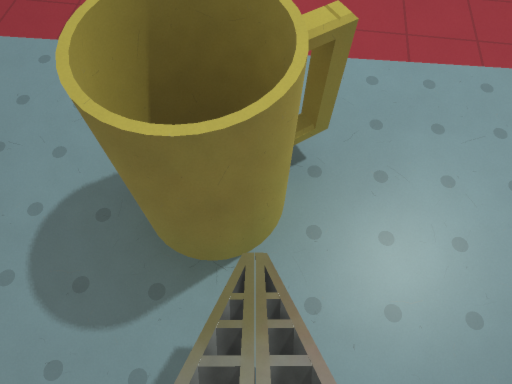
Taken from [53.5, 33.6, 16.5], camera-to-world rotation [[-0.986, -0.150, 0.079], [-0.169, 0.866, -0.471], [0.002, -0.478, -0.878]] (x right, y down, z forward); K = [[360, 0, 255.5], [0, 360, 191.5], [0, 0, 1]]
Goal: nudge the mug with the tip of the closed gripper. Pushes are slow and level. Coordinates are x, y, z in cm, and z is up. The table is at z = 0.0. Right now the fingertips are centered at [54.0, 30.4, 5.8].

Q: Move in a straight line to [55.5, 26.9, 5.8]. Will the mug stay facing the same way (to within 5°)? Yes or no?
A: Yes

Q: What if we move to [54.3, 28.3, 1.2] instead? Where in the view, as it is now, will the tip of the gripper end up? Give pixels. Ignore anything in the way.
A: [256, 251]

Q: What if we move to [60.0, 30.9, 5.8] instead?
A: [63, 252]

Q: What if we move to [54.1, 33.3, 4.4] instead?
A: [236, 373]
